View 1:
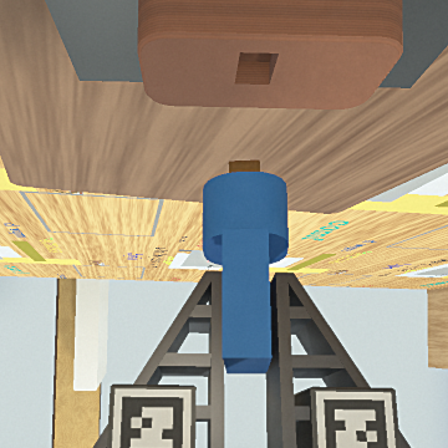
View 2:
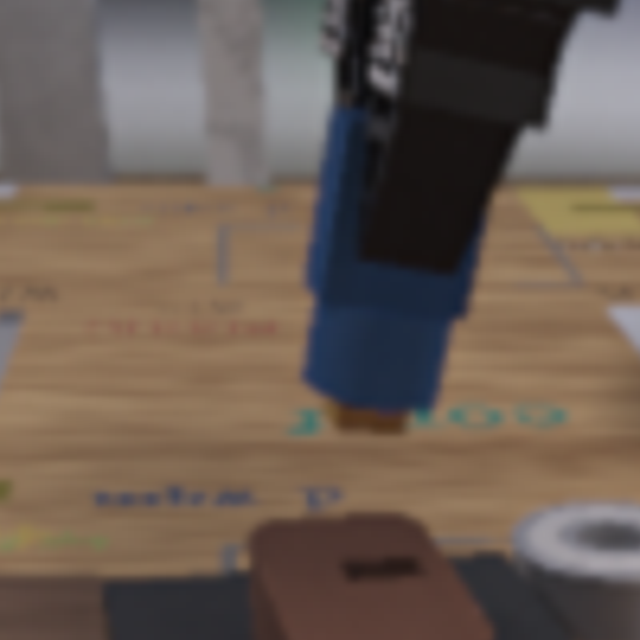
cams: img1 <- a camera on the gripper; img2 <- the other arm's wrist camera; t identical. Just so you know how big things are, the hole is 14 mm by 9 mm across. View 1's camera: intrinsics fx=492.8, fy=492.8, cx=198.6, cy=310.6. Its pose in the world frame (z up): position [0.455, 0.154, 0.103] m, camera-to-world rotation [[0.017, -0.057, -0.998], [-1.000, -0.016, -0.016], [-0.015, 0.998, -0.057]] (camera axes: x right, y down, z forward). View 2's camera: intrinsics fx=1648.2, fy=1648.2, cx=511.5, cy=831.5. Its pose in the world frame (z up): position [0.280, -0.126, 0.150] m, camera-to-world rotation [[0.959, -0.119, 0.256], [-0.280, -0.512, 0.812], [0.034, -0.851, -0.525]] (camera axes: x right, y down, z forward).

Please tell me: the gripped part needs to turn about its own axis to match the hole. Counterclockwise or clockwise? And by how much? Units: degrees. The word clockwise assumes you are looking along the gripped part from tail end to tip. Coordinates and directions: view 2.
clockwise, 6.4 deg
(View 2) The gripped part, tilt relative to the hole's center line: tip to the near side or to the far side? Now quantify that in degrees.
near side, 2.3 deg
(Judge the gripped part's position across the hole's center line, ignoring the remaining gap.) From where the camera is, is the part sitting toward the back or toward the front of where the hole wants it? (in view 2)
back
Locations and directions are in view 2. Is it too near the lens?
No
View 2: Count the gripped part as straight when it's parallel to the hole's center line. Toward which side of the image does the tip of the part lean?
Left
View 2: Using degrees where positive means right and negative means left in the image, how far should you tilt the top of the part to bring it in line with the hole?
-10.8°
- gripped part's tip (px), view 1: (244, 173)
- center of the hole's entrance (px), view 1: (255, 69)
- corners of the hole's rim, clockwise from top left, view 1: (239, 52), (279, 53), (269, 84), (234, 83)
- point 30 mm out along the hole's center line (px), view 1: (254, 190)
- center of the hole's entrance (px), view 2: (383, 568)
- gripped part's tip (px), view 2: (363, 426)
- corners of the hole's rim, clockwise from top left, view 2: (338, 561), (416, 555), (428, 575), (349, 581)
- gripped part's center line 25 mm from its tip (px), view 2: (390, 276)
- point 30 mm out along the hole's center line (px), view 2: (381, 399)
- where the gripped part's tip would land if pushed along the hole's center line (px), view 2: (365, 564)
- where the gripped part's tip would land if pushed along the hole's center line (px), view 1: (245, 75)
